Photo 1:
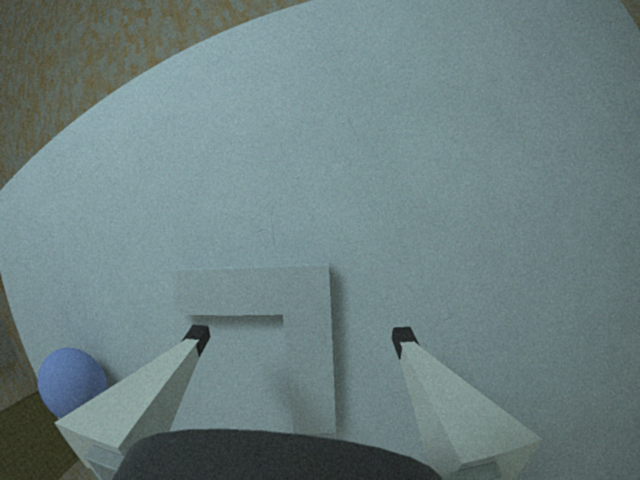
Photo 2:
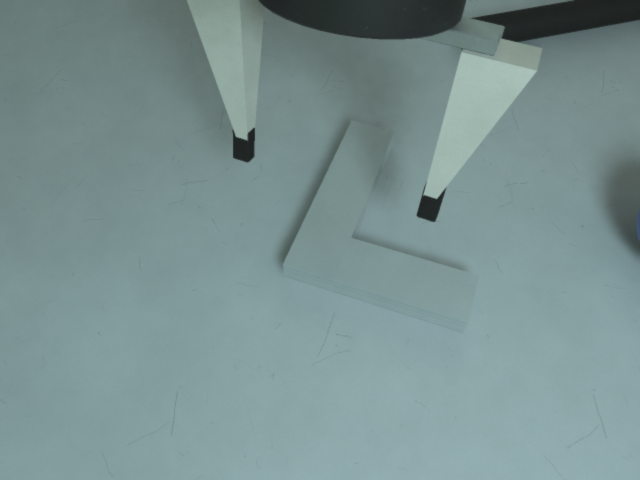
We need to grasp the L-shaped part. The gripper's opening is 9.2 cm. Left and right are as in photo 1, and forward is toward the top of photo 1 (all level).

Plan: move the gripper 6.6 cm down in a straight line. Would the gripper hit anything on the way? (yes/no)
yes
